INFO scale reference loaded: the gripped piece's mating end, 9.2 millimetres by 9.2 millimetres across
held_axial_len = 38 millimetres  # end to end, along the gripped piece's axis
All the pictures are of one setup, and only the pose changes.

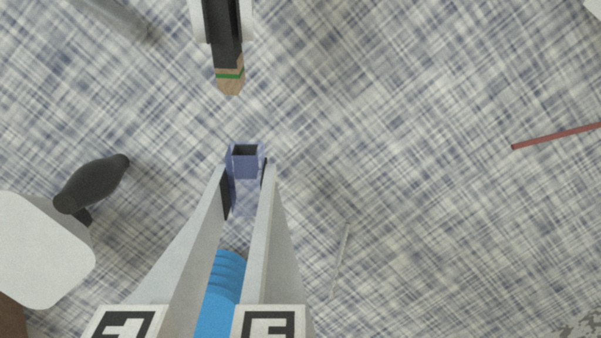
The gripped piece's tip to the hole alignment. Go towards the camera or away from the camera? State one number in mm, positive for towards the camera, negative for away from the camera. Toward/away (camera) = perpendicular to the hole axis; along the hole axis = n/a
4.6

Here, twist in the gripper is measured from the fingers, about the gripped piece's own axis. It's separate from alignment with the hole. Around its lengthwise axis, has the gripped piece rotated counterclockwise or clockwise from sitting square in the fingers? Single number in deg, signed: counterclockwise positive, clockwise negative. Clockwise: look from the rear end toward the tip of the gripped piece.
-15.2

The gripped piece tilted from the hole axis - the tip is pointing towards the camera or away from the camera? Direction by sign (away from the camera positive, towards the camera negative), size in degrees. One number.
6.7
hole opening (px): (245, 149)
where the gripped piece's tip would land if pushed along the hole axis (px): (238, 145)
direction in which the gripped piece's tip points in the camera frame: [0.01, 0.78, 0.63]

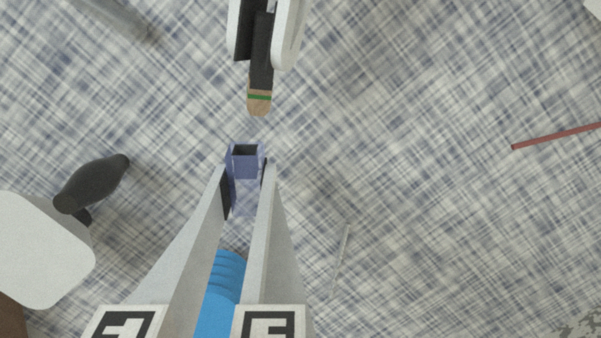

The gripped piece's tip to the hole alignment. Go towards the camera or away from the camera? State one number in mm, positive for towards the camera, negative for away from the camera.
0.3

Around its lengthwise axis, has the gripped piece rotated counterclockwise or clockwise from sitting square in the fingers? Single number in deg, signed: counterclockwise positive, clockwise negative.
30.5

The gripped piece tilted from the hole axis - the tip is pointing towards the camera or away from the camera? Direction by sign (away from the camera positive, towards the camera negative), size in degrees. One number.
1.9
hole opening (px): (245, 149)
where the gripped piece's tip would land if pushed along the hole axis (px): (259, 148)
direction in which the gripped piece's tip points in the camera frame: [-0.16, 0.83, 0.53]
